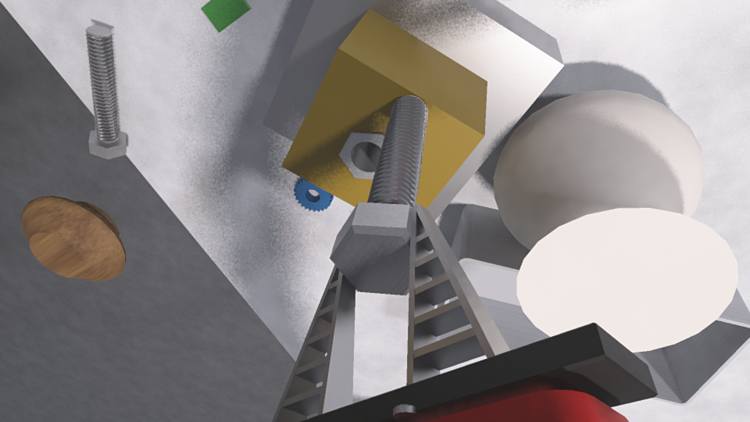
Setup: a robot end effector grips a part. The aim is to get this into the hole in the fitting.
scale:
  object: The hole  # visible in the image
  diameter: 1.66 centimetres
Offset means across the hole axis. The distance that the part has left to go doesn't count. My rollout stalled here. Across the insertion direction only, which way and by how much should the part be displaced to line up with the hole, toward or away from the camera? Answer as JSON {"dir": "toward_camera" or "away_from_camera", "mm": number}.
{"dir": "away_from_camera", "mm": 30.0}
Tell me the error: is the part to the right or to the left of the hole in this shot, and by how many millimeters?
To the right, 10.4 millimeters
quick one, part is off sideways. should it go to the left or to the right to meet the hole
to the left
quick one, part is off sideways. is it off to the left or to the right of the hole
to the right
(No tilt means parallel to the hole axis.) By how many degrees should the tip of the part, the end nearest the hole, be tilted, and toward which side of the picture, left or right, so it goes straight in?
3° to the right
